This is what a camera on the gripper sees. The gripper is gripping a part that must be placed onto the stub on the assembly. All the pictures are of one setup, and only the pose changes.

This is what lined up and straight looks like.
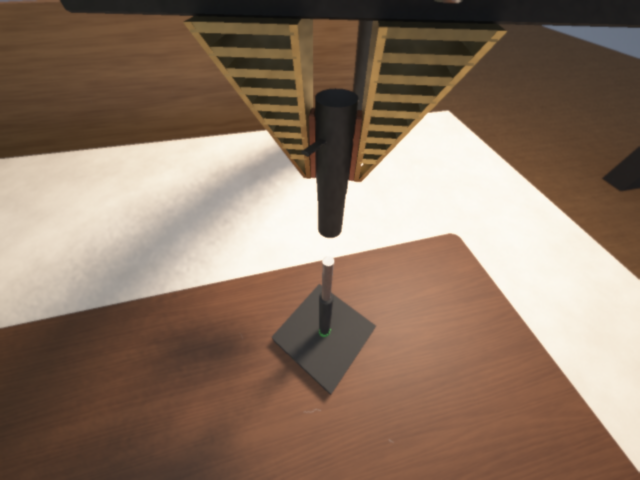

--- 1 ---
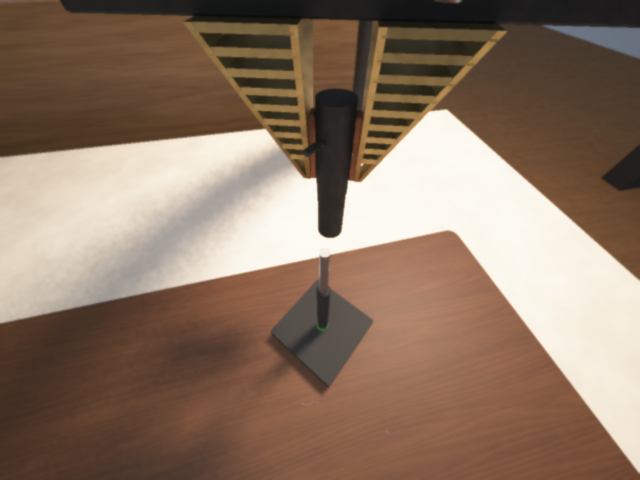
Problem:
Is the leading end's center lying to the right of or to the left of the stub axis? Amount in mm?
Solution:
2.1 mm right

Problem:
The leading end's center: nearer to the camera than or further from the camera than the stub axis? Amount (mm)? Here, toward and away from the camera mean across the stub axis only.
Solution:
5.6 mm nearer

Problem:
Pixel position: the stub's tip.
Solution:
[324, 252]

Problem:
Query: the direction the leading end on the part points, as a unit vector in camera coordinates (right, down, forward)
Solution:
[0.00, 0.60, 0.80]

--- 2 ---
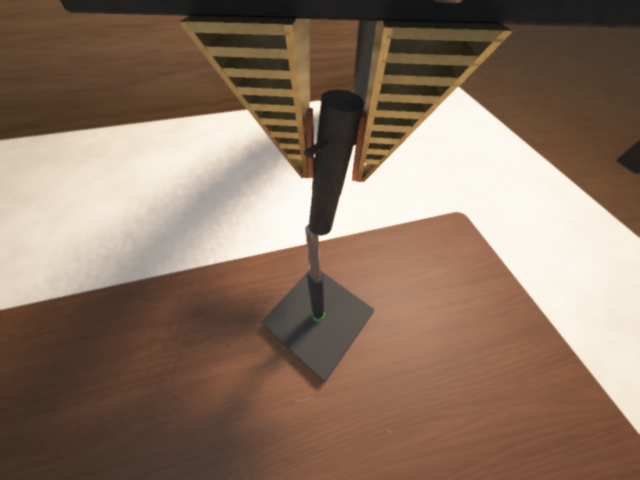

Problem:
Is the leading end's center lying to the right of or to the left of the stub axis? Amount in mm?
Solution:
4.1 mm right

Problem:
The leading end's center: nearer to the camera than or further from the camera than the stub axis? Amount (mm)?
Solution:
0.4 mm further

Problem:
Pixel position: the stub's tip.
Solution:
[311, 228]

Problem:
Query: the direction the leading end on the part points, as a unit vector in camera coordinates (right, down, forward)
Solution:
[-0.11, 0.56, 0.82]

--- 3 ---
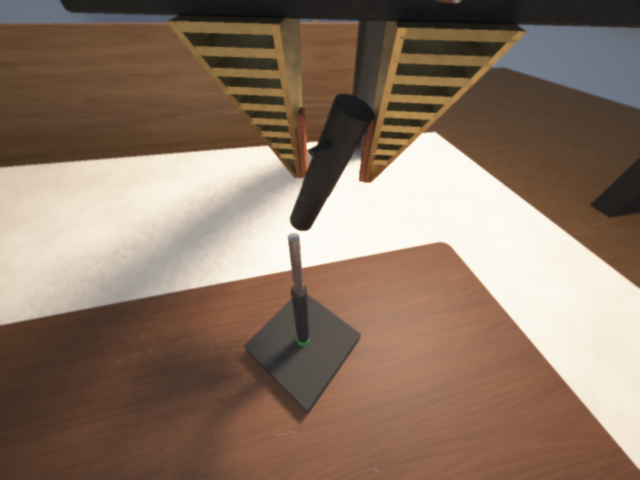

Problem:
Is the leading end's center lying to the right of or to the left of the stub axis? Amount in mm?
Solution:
4.1 mm right

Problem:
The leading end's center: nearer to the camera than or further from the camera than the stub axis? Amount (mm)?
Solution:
0.7 mm nearer

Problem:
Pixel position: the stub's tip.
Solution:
[293, 236]

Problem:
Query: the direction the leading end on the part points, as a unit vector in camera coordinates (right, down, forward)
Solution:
[-0.32, 0.49, 0.81]
